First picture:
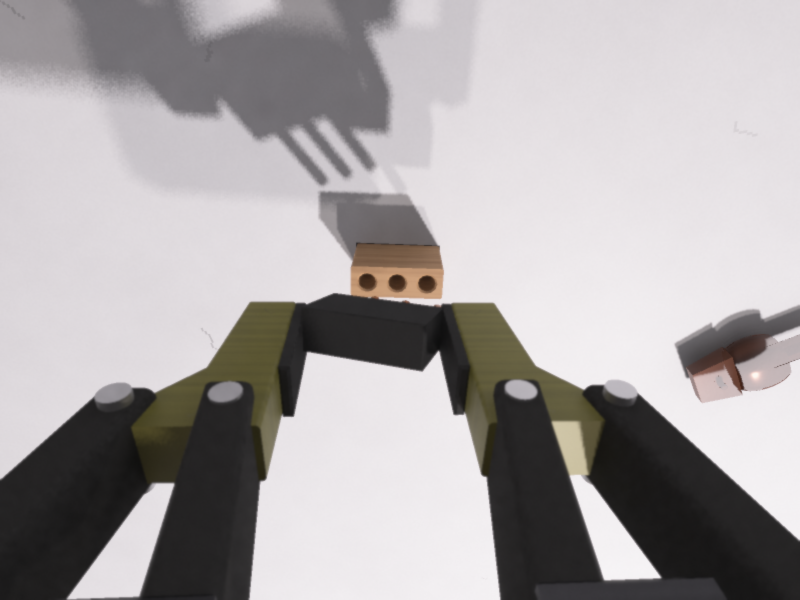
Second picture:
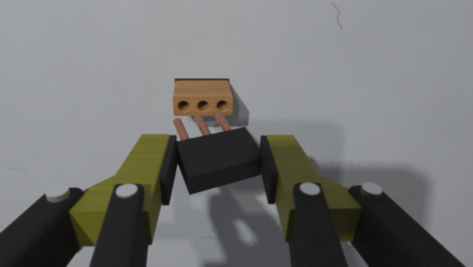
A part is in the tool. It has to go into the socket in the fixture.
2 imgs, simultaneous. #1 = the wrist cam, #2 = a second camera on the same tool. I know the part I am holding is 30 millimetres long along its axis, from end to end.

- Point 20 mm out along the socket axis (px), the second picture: [204, 130]
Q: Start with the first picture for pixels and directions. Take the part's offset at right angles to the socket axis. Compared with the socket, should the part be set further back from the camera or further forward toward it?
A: Further forward
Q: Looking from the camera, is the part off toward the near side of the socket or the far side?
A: Far side
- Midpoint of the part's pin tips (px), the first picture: [405, 306]
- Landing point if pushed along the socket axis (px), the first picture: [405, 287]
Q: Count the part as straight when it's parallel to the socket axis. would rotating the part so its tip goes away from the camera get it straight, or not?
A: no
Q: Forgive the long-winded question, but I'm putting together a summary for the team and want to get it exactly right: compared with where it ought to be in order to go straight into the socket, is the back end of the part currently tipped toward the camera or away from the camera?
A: Toward
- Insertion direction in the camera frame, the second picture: [-0.12, -0.50, 0.86]
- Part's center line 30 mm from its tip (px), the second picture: [227, 175]
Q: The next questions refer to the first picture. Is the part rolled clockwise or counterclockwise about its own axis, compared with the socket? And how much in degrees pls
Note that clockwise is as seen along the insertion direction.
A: 0.0 deg
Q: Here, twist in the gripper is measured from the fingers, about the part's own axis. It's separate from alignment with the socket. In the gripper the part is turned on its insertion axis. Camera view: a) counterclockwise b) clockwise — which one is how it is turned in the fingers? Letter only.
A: b
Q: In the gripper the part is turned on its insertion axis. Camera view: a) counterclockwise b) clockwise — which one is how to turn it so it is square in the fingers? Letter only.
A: a
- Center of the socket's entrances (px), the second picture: [203, 106]
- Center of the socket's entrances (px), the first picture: [396, 282]
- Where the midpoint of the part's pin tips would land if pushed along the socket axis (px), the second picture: [197, 104]
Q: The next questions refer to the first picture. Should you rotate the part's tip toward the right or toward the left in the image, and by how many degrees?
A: Toward the left, 16.8°
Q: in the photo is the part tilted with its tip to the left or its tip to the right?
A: right
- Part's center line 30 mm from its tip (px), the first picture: [360, 338]
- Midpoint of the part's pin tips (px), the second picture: [197, 117]
